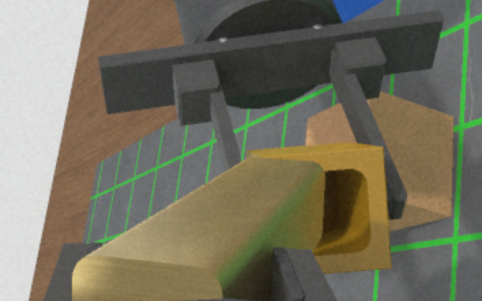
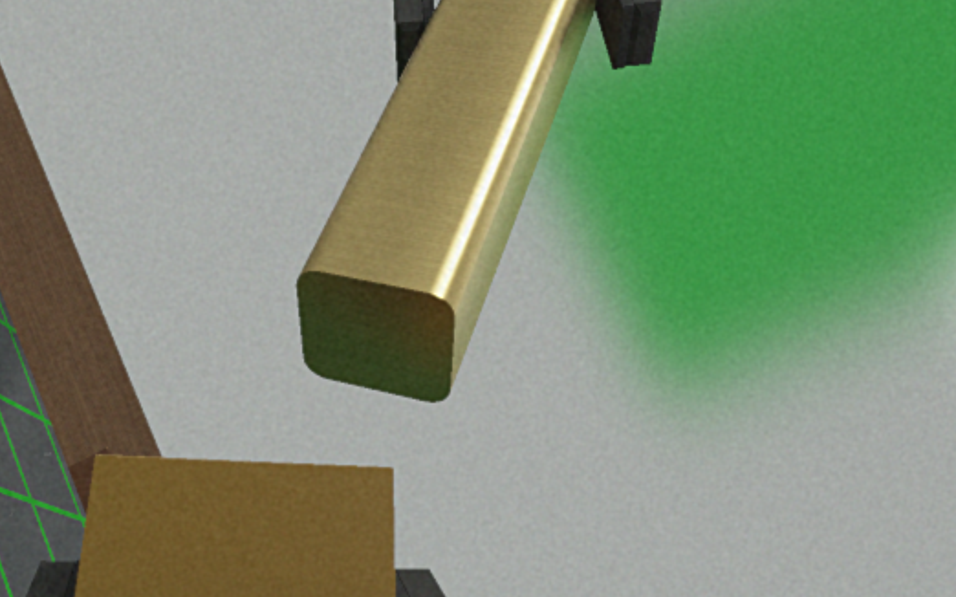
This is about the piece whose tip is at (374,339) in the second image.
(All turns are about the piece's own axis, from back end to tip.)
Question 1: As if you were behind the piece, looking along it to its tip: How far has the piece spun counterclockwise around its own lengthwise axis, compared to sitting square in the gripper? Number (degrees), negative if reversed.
0.4
